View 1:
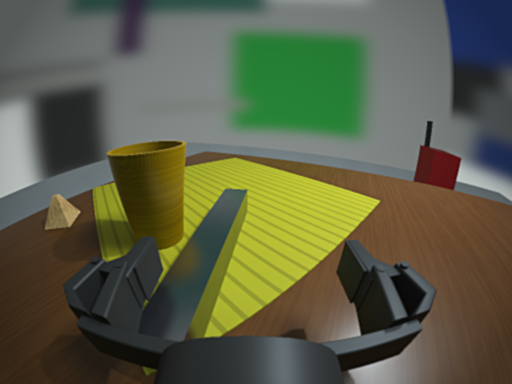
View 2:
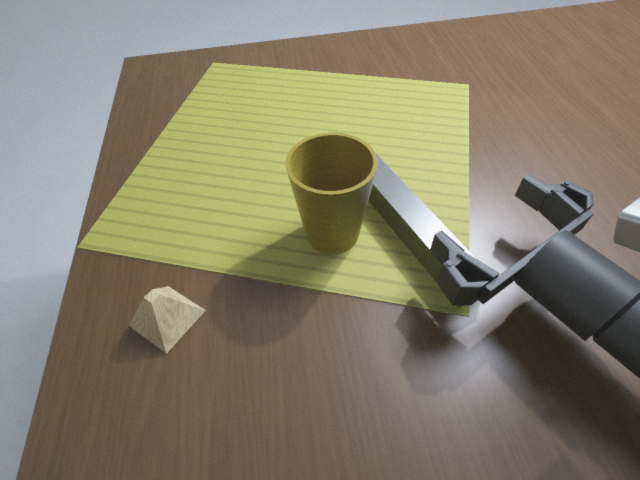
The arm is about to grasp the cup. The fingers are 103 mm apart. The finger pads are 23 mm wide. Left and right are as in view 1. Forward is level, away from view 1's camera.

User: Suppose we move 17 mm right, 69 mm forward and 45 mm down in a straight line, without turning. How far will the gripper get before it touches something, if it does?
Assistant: About 7 mm
